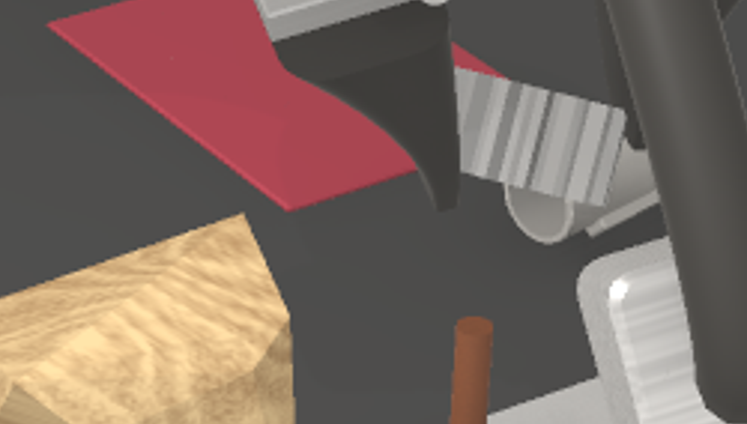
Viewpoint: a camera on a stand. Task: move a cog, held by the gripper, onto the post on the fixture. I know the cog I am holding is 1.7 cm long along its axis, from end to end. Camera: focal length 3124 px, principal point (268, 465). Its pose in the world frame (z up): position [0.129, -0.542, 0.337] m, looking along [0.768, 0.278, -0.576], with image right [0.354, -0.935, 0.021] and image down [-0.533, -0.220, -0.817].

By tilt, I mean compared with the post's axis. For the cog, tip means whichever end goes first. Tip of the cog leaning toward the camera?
Yes

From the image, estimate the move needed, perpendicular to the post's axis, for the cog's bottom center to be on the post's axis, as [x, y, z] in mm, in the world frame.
[-2.0, 4.9, 0.0]

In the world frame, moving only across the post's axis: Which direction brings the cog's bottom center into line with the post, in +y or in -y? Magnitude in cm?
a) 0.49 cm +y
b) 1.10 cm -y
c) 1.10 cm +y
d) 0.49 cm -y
a

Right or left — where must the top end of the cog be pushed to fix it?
It must be pushed to the left.

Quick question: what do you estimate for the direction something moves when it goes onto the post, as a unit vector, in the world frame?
[0.00, 0.00, -1.00]
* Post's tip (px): (475, 326)
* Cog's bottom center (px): (516, 183)
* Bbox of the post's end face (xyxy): [456, 316, 493, 336]
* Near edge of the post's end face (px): (474, 336)
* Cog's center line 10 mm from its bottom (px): (531, 126)
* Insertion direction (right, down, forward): [-0.02, 0.82, 0.58]
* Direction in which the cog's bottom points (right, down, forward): [-0.25, 0.96, 0.13]
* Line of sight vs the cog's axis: 89°
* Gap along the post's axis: 2.89 cm
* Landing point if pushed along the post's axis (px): (505, 326)
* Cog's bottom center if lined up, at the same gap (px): (484, 183)
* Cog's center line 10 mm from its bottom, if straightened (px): (519, 132)
